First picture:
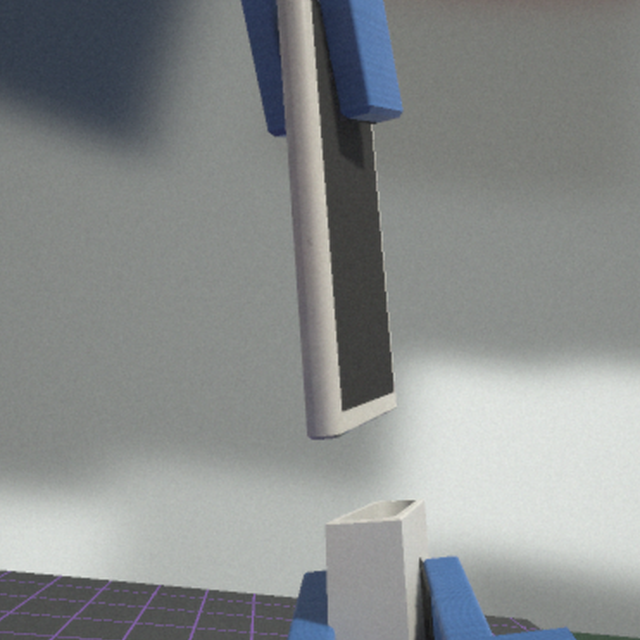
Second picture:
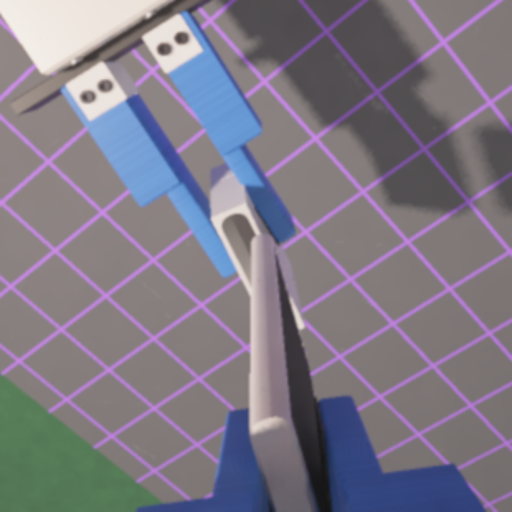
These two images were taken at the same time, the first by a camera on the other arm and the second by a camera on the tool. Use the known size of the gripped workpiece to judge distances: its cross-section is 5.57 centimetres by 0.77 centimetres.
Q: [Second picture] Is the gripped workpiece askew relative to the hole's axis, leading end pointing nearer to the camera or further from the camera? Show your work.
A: If it were straight, the gripped workpiece would be seen about 35° from end-on
It's seen about 25° from end-on
Its rear end leans 35 - 25 = 10° nearer to the camera, so its leading end points further from the camera
Final answer: Further
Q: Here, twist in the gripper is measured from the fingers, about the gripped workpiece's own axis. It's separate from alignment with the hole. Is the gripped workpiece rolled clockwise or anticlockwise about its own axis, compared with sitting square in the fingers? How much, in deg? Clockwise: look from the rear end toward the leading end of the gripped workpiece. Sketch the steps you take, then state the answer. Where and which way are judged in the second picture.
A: Across its leading end, its midline runs from (272, 306) to (289, 301)
Square in the fingers, that would run from (272, 304) to (289, 302)
So it's rolled about 10° anticlockwise
Final answer: Anticlockwise, 10°
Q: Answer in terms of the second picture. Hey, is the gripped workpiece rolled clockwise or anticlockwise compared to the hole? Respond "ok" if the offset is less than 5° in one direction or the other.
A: Clockwise
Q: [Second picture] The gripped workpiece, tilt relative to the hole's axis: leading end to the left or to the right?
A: Right
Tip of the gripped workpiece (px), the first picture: (359, 421)
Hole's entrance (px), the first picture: (384, 508)
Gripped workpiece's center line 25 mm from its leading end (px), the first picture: (351, 322)
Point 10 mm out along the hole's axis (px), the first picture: (382, 464)
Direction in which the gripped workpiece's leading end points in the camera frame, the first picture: [0.09, 0.99, -0.11]
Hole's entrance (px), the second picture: (260, 275)
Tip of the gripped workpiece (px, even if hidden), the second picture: (281, 303)
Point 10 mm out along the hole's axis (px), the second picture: (262, 289)
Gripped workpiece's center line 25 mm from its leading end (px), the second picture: (284, 337)
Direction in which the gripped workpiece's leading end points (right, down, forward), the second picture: [-0.07, -0.12, 0.99]
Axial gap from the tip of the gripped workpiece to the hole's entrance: 20.6 mm
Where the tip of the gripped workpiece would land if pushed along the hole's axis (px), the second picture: (275, 273)
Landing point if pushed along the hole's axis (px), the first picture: (363, 509)
